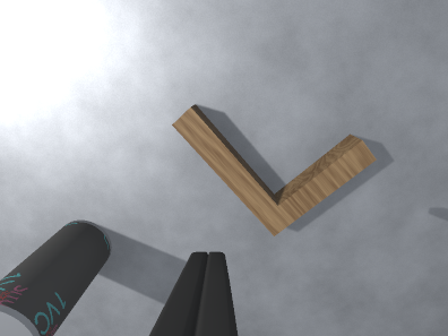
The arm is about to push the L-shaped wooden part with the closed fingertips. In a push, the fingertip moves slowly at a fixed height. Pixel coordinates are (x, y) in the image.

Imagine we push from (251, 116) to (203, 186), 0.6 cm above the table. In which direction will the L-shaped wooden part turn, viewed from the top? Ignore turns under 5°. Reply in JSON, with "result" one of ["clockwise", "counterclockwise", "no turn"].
{"result": "counterclockwise"}
